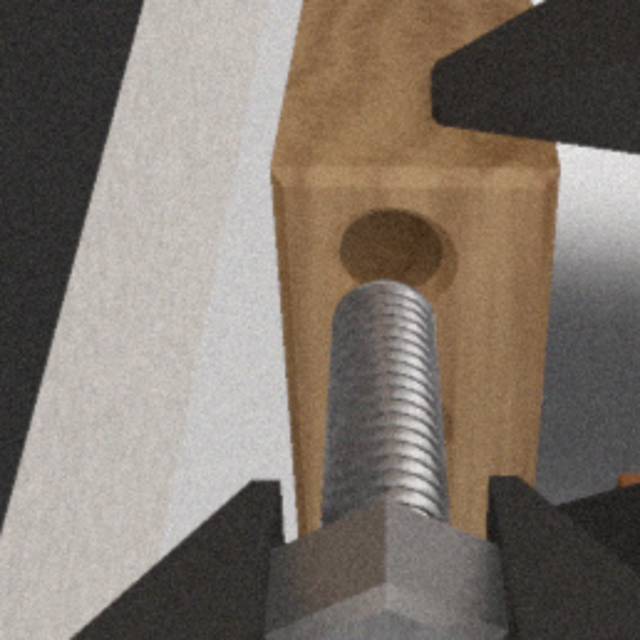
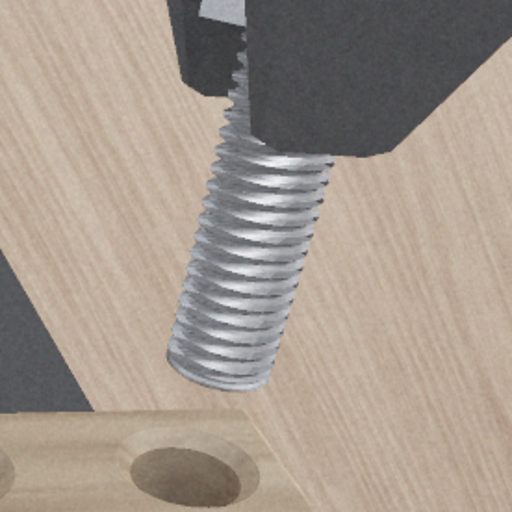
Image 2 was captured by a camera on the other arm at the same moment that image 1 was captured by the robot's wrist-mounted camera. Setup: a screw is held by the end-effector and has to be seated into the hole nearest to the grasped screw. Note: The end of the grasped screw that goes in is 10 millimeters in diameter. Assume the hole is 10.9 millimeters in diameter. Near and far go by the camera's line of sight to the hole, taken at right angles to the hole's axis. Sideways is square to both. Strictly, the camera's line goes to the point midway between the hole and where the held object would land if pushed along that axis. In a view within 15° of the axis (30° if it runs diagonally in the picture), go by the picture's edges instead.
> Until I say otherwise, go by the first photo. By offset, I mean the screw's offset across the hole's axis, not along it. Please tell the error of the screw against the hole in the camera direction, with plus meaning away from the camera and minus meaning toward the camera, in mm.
-1.7 mm

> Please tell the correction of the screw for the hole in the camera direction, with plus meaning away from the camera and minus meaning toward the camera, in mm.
+1.7 mm

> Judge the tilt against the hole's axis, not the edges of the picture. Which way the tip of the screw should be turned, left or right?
It should be turned to the right.

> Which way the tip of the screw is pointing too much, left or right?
It points too much to the left.

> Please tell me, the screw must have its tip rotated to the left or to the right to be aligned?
To the right.

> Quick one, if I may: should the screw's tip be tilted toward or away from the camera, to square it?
Toward

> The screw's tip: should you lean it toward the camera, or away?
toward
